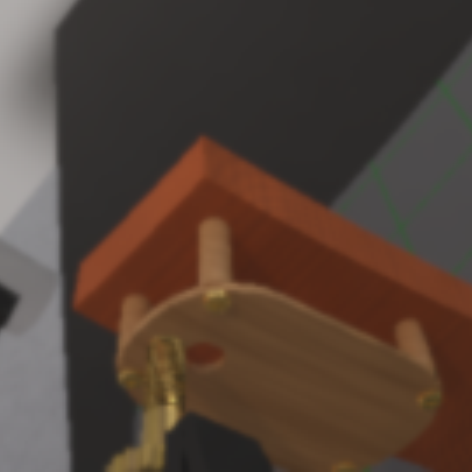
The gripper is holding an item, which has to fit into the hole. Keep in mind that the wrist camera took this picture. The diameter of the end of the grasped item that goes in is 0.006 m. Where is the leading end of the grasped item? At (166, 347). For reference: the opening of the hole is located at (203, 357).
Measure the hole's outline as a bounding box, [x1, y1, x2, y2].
[181, 342, 225, 372]
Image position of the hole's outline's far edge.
(203, 372)
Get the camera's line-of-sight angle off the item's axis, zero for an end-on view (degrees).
42
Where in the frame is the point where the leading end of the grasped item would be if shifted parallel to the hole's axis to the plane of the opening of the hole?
(166, 340)
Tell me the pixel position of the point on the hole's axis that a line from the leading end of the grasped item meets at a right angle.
(203, 363)
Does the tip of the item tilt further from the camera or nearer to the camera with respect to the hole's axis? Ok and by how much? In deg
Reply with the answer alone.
0°
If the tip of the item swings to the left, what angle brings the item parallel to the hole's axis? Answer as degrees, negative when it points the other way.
0
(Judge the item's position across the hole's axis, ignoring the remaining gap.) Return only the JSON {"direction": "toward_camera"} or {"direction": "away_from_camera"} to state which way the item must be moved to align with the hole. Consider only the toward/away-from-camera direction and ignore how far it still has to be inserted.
{"direction": "away_from_camera"}
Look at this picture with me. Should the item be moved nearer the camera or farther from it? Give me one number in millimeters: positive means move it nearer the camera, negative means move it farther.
-3.9 mm
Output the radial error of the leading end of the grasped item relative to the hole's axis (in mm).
6.8
